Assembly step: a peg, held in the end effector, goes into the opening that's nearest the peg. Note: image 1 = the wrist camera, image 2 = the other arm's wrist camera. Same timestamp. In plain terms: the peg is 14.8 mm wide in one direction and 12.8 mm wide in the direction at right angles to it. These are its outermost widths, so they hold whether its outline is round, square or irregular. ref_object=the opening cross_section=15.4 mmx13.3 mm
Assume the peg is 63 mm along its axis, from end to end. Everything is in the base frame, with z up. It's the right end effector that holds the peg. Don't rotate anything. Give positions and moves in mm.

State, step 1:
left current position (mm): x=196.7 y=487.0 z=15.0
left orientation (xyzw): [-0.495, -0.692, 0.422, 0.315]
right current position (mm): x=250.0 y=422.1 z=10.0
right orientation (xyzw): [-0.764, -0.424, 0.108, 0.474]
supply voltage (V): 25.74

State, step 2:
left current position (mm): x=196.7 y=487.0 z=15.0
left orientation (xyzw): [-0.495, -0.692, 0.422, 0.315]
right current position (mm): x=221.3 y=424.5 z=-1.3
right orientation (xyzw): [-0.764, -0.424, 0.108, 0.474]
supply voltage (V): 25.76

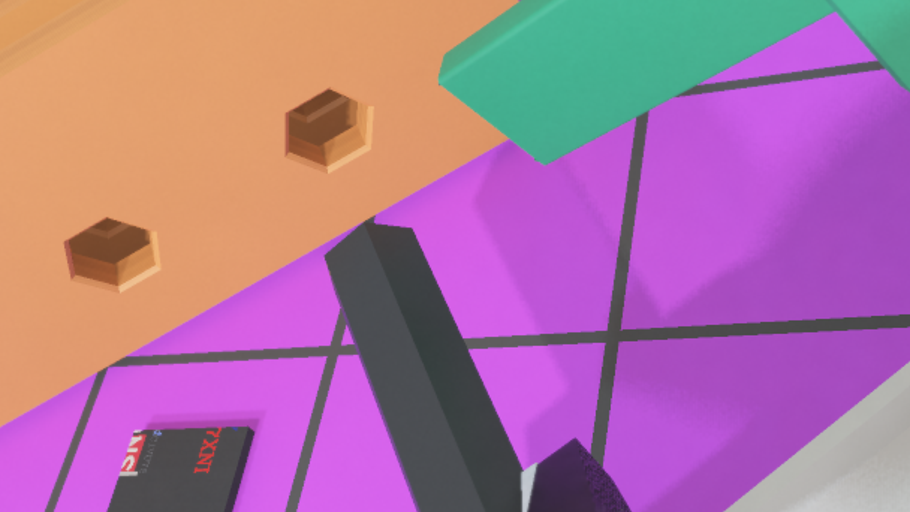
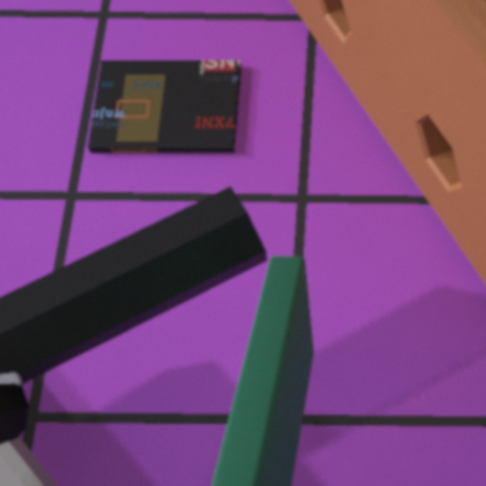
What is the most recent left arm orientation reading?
[-0.495, -0.692, 0.422, 0.315]
